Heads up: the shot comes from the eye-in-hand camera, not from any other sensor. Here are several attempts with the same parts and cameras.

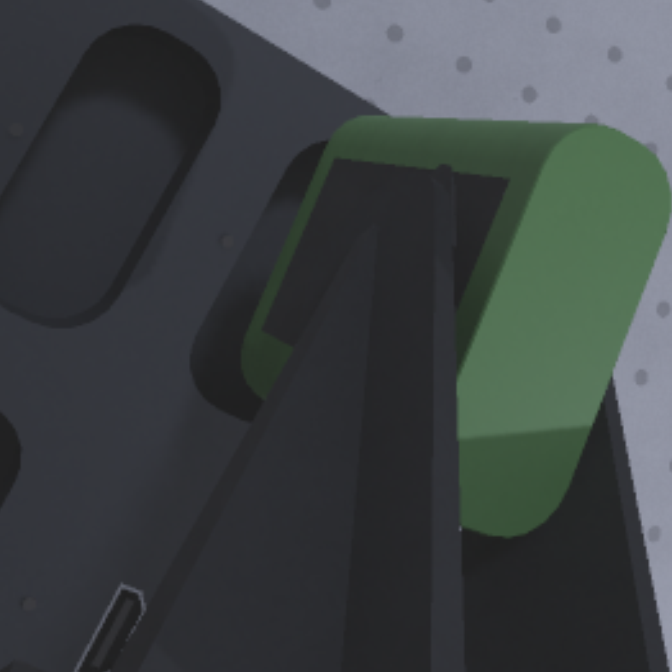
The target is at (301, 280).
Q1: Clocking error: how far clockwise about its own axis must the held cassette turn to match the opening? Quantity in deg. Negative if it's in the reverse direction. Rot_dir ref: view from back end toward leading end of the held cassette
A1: 5
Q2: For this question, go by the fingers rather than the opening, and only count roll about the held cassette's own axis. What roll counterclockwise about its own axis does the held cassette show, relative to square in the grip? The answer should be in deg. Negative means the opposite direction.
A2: 13
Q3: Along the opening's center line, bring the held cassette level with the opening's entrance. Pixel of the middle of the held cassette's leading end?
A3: (303, 254)

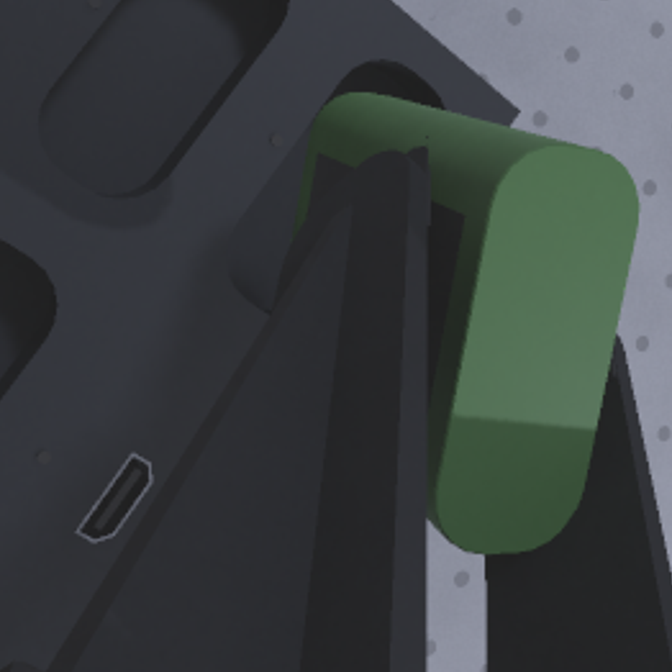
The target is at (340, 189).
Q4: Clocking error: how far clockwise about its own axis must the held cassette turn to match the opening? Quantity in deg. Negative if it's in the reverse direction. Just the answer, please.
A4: 29
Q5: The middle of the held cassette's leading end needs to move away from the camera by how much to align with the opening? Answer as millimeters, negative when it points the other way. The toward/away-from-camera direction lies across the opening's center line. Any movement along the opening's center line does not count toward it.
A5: 4.7
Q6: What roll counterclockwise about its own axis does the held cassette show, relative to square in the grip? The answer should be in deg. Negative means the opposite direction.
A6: 29
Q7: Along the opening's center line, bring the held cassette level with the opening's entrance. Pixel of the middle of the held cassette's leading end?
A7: (304, 229)

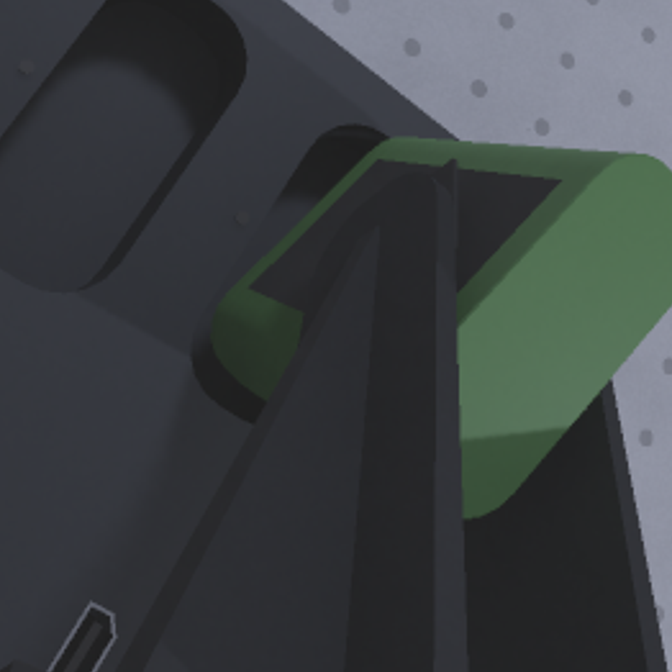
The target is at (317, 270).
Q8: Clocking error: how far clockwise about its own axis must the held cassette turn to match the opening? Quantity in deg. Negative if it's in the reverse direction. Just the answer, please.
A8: -11
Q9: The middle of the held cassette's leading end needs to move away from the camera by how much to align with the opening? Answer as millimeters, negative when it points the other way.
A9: -2.4
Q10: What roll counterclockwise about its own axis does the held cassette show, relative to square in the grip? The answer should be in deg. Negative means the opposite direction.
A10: -11
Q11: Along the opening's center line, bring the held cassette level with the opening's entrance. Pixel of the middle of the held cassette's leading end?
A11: (331, 265)

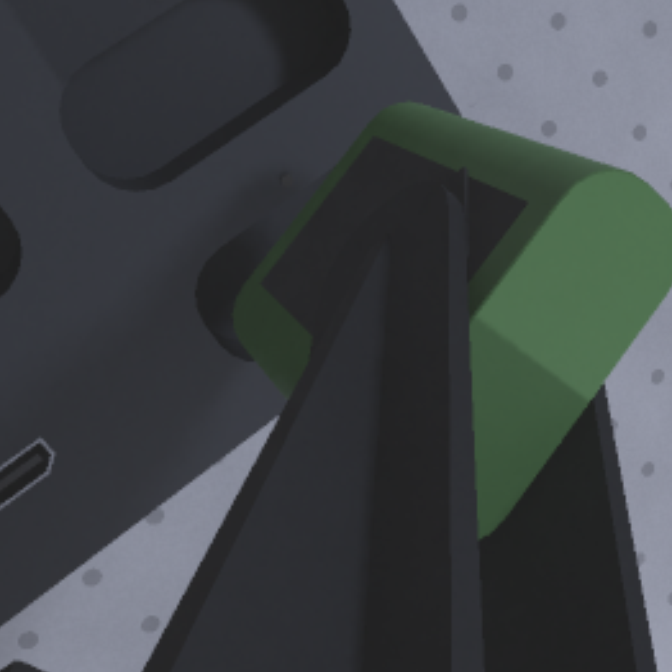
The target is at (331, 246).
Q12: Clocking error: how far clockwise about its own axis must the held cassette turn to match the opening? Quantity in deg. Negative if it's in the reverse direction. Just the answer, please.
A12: 18
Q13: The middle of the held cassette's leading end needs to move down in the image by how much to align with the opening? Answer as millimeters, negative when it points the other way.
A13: 6.2
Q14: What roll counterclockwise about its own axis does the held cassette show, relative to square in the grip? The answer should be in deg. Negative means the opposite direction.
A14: 0
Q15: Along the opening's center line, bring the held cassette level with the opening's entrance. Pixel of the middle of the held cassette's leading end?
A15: (312, 212)

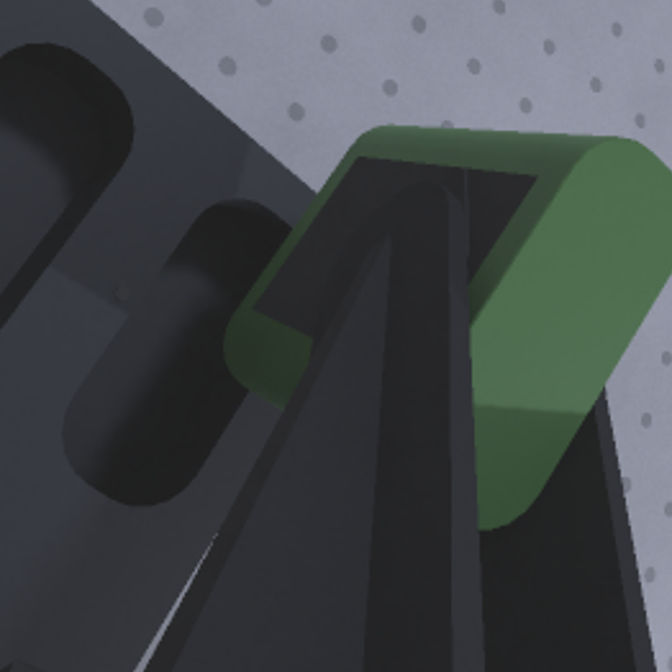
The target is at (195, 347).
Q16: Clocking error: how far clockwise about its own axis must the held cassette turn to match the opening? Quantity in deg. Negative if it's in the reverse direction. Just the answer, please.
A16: 2
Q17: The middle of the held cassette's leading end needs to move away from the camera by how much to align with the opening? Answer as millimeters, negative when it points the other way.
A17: -16.6
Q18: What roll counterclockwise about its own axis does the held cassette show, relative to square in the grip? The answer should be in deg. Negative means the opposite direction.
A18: 0
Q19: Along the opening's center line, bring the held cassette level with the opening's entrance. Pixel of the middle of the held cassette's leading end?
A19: (292, 267)

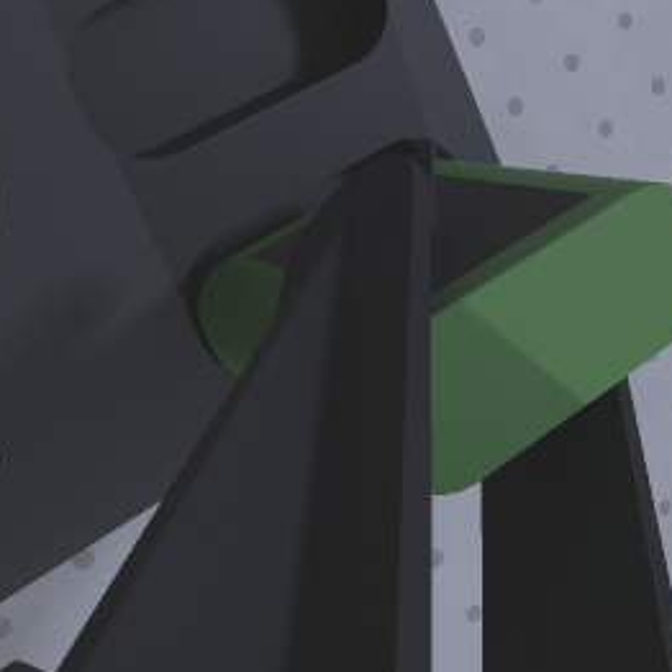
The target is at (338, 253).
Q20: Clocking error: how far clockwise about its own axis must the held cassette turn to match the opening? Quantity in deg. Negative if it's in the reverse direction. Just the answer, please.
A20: 0
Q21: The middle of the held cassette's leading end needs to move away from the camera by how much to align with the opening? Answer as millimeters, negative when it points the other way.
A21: 1.0
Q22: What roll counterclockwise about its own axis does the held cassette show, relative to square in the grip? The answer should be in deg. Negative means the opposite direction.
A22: -27
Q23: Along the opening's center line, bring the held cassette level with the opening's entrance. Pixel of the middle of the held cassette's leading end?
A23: (329, 260)

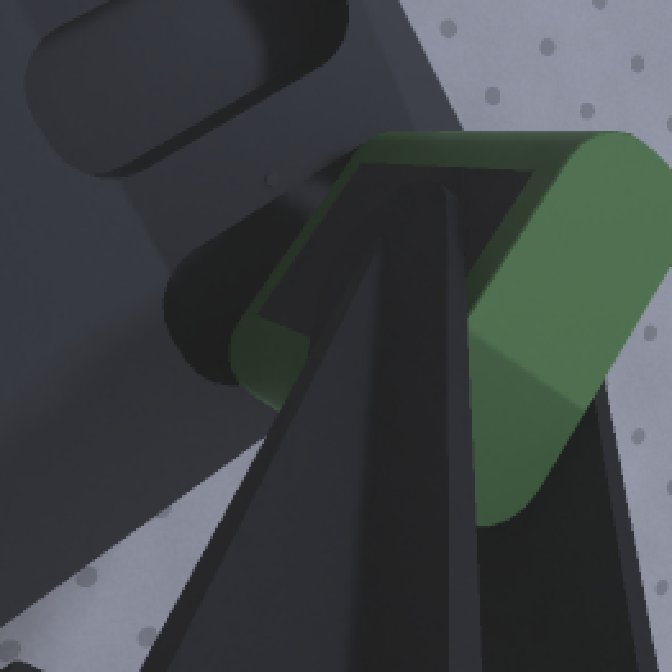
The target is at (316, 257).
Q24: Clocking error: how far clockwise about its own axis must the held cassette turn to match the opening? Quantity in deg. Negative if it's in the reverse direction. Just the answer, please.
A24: 23
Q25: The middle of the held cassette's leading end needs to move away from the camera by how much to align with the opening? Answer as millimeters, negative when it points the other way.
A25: -2.9
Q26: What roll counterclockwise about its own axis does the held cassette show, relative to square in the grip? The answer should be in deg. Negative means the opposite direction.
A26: 0
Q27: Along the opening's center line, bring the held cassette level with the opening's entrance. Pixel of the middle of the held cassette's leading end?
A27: (332, 266)
